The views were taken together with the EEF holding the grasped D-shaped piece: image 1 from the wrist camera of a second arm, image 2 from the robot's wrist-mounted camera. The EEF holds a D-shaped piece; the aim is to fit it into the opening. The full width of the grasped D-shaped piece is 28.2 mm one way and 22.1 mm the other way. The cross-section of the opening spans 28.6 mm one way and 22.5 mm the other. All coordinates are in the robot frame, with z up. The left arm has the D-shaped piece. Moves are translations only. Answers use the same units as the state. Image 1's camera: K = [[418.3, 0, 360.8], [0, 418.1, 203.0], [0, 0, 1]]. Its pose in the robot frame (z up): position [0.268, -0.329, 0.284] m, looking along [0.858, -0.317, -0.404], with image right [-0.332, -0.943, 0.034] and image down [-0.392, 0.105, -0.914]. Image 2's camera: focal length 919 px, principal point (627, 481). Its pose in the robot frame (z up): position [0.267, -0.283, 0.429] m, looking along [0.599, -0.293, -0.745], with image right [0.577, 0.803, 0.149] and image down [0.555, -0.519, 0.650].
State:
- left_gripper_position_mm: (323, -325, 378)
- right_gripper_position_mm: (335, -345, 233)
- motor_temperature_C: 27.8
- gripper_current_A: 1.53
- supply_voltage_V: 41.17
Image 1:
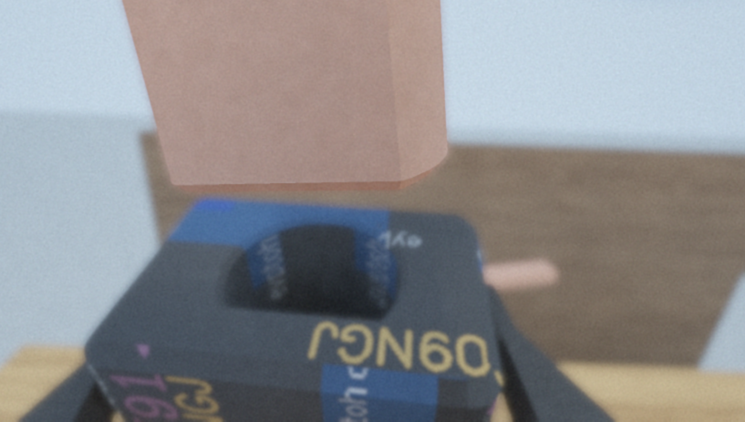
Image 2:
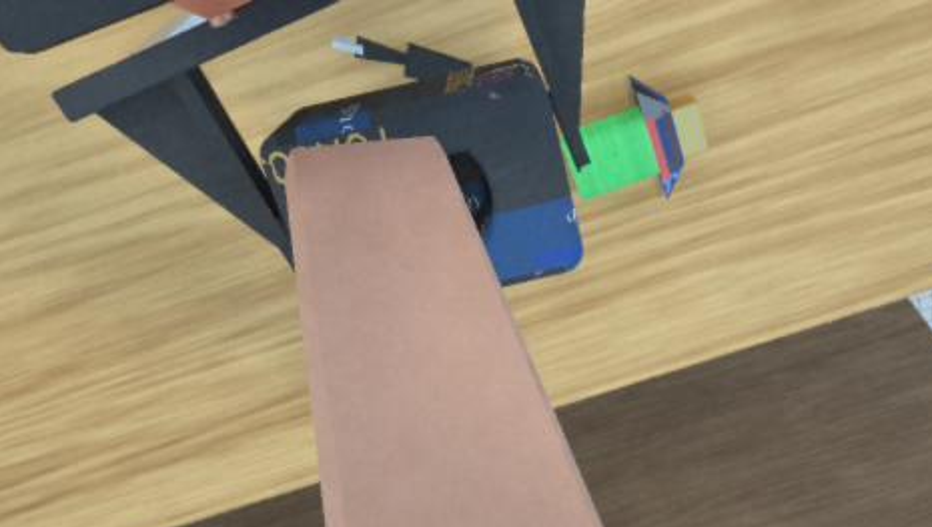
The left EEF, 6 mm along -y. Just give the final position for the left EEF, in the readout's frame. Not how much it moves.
(323, -331, 378)
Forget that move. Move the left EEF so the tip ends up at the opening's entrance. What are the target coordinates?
(339, -328, 355)
